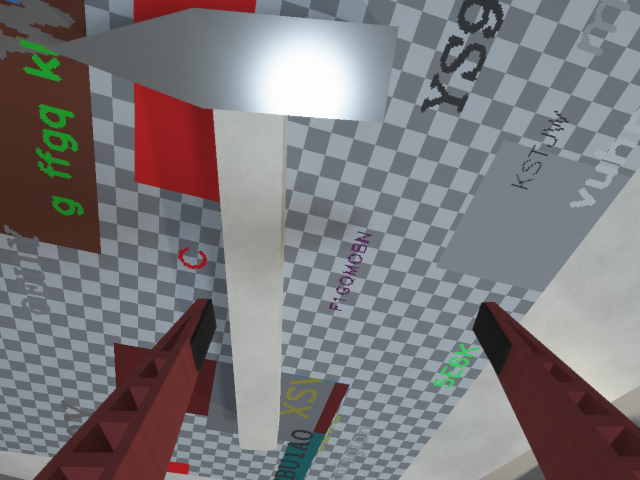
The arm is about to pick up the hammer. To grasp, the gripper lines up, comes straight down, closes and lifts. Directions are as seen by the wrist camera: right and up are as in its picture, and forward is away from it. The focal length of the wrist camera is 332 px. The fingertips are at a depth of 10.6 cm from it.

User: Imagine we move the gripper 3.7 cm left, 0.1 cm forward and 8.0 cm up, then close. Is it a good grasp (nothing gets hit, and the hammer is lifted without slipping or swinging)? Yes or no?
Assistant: No

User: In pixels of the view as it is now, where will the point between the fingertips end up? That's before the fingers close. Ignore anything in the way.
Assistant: (231, 66)

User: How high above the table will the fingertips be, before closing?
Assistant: 1.4 cm
